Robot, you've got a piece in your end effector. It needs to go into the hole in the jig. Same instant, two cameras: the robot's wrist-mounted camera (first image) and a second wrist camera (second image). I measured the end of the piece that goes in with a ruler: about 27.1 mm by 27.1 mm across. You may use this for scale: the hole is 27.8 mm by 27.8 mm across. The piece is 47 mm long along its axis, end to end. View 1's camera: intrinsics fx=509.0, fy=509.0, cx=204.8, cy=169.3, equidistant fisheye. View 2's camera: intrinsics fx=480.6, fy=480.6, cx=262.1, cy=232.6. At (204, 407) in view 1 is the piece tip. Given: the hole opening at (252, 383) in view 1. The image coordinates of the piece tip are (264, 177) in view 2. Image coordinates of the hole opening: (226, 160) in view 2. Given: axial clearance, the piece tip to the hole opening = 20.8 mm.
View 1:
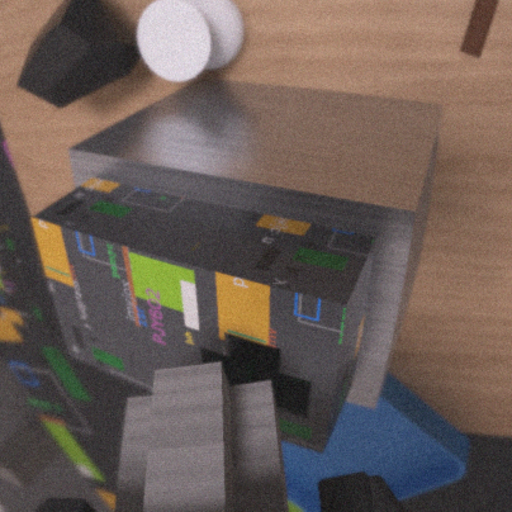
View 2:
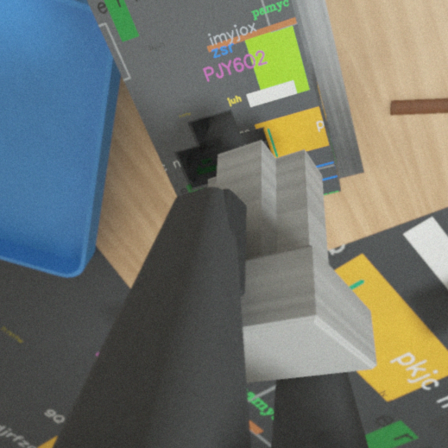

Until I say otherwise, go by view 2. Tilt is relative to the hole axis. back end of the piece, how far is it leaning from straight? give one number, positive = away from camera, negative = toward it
+27°
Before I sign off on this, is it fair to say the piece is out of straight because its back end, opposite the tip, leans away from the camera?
Yes
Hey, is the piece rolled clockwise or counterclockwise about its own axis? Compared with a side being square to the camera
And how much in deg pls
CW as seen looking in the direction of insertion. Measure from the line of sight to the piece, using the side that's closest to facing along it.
Counterclockwise, 27°
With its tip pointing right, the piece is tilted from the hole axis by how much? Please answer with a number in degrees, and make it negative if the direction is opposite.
-11
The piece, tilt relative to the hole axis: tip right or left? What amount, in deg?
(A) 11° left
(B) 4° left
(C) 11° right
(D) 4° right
A
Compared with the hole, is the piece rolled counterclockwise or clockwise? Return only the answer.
Counterclockwise
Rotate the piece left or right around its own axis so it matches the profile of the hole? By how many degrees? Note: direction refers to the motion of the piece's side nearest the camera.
Right, 8°
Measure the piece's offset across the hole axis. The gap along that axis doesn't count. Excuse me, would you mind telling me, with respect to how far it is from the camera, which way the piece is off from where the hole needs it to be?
Too near the camera
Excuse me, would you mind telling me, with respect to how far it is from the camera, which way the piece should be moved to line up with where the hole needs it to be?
Farther from the camera
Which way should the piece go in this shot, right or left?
It should go left.
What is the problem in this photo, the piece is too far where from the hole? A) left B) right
B
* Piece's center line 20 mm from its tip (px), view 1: (204, 500)
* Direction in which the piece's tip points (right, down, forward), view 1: [0.00, -0.49, 0.87]
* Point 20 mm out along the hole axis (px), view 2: (215, 190)
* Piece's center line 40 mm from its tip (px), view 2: (265, 326)
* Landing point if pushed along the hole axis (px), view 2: (269, 146)
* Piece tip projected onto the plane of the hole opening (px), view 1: (250, 341)
